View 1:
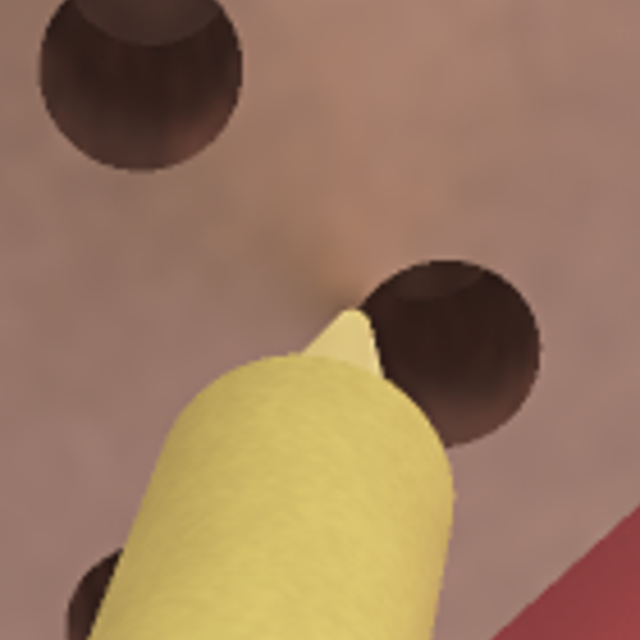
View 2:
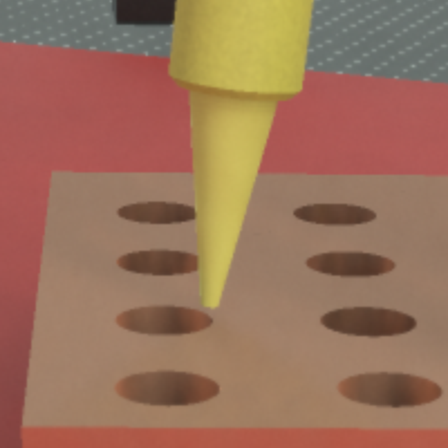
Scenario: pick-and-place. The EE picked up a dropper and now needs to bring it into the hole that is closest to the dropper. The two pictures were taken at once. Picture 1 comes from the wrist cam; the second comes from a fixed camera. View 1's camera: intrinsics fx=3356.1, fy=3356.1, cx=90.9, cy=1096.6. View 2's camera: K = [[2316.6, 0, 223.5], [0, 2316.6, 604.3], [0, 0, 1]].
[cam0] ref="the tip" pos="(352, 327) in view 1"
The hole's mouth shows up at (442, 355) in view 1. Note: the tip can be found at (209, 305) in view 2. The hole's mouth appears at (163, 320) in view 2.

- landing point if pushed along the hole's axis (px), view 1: (351, 319)
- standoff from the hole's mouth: 1 mm
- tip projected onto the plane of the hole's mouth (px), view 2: (209, 315)
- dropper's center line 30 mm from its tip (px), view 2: (241, 33)
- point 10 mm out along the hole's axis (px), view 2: (164, 232)
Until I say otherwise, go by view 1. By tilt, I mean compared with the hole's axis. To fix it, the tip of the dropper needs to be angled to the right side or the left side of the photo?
It needs to be angled to the left side.
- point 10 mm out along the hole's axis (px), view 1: (451, 423)
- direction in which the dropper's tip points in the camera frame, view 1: [0.16, -0.53, 0.83]
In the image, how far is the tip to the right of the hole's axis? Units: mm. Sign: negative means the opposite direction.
-5
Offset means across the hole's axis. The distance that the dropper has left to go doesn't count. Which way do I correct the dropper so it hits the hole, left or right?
right
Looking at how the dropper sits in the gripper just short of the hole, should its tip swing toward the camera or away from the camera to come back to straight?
Its tip should swing 2° toward the camera.
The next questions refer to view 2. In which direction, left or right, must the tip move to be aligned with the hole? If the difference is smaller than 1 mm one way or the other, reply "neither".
left
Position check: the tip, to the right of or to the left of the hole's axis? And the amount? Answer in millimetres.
right, 5 mm
